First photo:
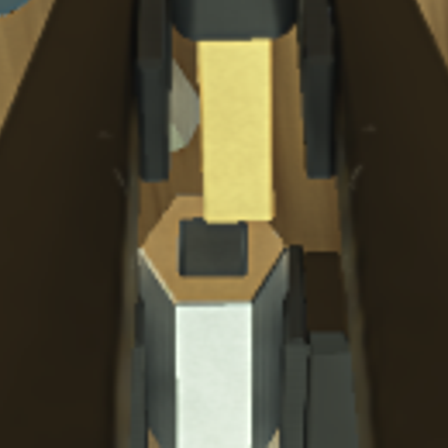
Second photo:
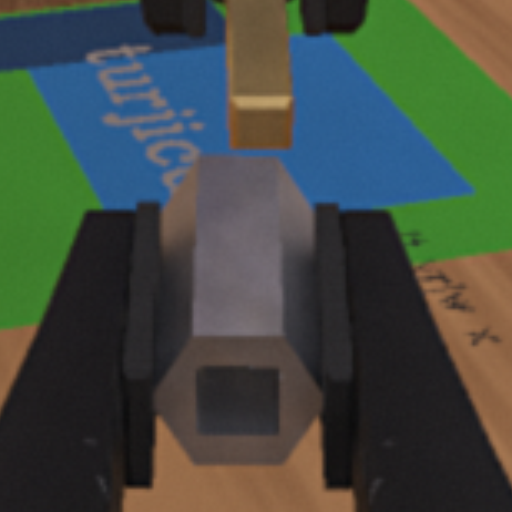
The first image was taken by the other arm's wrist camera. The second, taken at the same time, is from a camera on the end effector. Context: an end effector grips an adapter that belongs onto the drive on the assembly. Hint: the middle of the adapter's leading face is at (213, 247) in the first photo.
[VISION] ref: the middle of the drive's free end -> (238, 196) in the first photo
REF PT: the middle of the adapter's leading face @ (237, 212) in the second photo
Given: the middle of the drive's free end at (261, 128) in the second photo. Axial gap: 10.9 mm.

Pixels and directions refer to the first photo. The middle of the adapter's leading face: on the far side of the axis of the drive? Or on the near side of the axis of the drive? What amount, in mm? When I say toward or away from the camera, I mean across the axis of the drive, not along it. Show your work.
The first photo: leading end at (213, 247), drive at (238, 196)
The second photo: leading end at (237, 212), drive at (261, 128)
Let g be the gap along the axis, d the offset away from the first photo's camera, and s the offset to the right in the first photo
s ≈ -2.5 mm
In the first photo it looks 4.6 mm out along the axis: 0.55 g - 0.84 d - 0.01 s = 4.6
In the second photo it looks 7.6 mm out along the axis: 0.59 g + 0.81 d + 0.05 s = 7.6
Solving: g = 10.8 mm, d = 1.6 mm
Answer: Far side, 1.6 mm
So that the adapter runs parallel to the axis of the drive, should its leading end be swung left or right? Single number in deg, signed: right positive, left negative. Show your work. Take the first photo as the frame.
Leading end at (213, 247)
20 mm back along its center line: (213, 375)
If it were straight, that would be at (217, 358)
The difference has a component of 3.8 px left
At about 9.78 px/mm, that's 3.8 / 9.78 = 0.4 mm
Its rear end leans asin(0.4 / 20) = 1° that way, so its leading end points right
Answer: -1
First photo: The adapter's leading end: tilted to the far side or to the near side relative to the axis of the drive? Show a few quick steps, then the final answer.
Leading end at (213, 247)
20 mm back along its center line: (213, 375)
If it were straight, that would be at (217, 358)
The difference has a component of 17.7 px to the near side
At about 9.36 px/mm, that's 17.7 / 9.36 = 1.9 mm
Its rear end leans asin(1.9 / 20) = 5° that way, so its leading end points to the far side
Answer: Far side
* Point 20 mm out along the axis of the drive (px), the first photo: (240, 314)
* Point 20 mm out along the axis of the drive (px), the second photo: (268, 263)
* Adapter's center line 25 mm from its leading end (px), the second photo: (238, 383)
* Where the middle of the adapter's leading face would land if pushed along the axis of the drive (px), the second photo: (235, 141)
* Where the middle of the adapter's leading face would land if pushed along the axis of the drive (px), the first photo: (210, 181)
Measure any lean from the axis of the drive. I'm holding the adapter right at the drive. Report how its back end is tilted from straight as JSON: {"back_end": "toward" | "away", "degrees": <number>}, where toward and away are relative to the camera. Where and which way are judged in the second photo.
{"back_end": "toward", "degrees": 5}
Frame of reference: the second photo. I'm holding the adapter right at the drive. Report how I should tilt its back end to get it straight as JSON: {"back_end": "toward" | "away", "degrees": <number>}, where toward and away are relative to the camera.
{"back_end": "away", "degrees": 5}
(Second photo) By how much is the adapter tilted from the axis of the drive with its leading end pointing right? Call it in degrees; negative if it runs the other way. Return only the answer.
1
